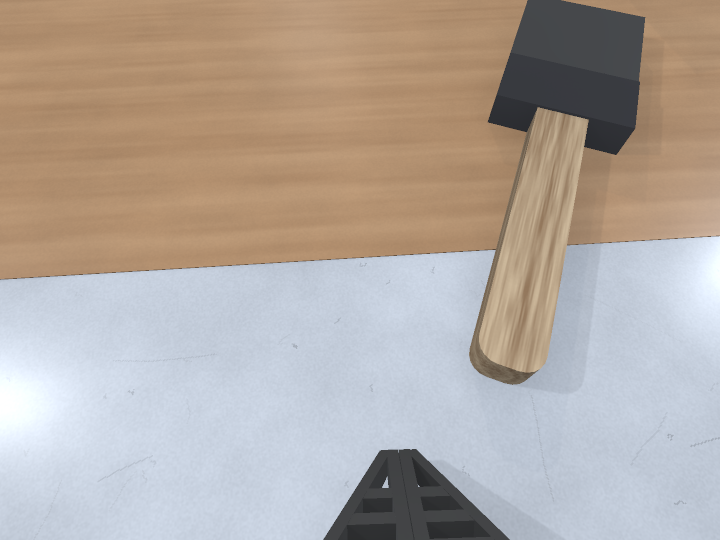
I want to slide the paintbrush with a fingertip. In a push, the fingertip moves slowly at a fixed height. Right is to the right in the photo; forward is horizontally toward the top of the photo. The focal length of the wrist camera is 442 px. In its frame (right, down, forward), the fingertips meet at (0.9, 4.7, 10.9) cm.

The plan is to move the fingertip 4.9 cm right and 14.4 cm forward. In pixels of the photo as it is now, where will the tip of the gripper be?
(504, 74)

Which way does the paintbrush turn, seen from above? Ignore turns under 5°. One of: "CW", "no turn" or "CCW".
CW

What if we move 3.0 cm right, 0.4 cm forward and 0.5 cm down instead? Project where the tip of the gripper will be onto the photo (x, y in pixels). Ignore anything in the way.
(509, 446)

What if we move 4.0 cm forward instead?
(392, 310)

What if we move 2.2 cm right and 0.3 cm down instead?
(483, 460)
